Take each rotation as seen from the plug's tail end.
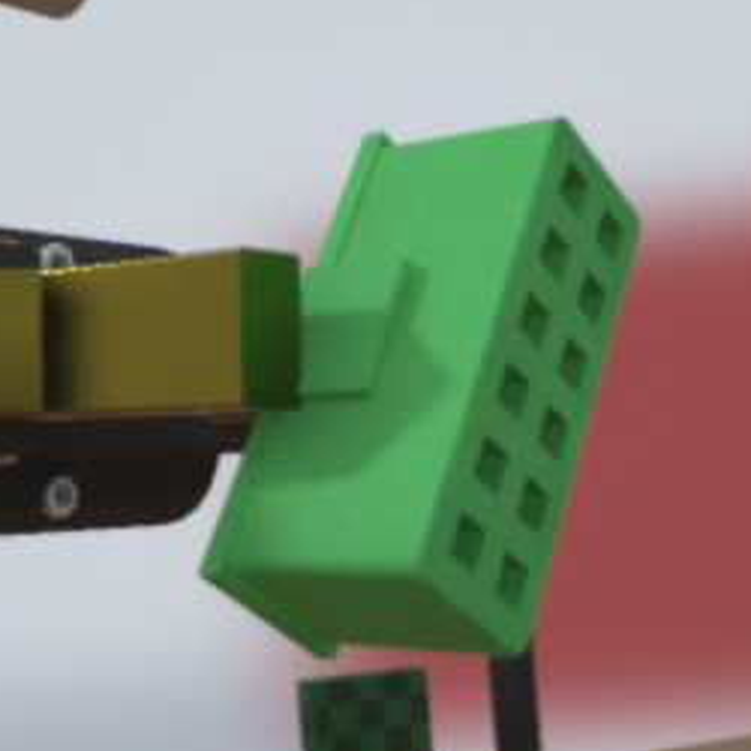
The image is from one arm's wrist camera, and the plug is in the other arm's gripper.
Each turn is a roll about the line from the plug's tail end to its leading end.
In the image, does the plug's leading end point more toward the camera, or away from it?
toward
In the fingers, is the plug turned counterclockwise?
yes
